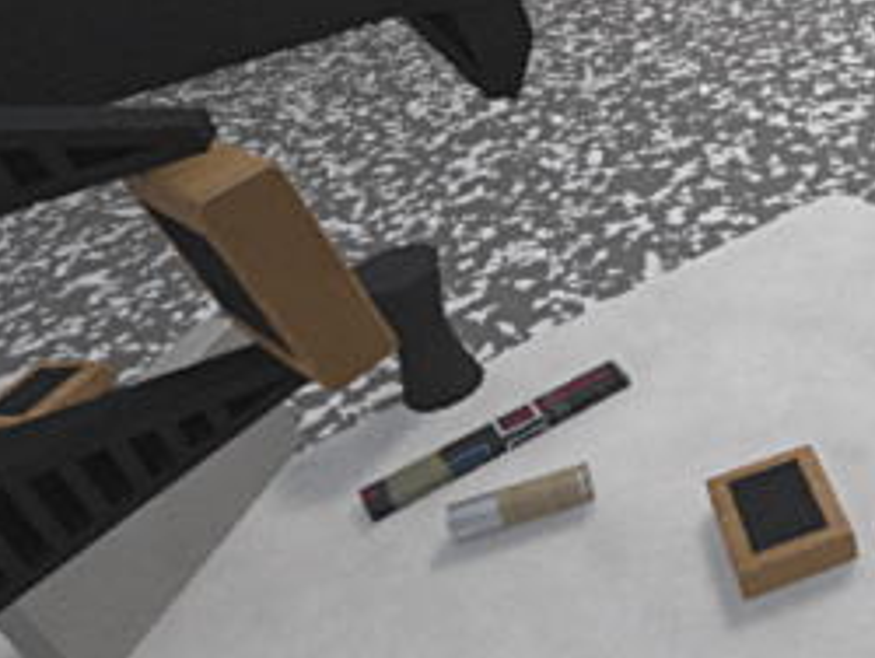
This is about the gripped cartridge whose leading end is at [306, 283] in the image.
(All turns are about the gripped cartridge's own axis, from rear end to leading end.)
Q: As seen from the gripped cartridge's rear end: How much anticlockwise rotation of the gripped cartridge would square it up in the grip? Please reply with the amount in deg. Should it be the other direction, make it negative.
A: 6
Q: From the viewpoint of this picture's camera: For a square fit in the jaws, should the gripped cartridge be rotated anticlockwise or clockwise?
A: clockwise
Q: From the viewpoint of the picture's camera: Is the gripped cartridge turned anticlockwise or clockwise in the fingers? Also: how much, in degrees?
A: 6 deg anticlockwise
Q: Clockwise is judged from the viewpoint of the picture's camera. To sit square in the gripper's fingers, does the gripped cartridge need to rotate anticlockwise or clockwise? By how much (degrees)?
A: 6 deg clockwise
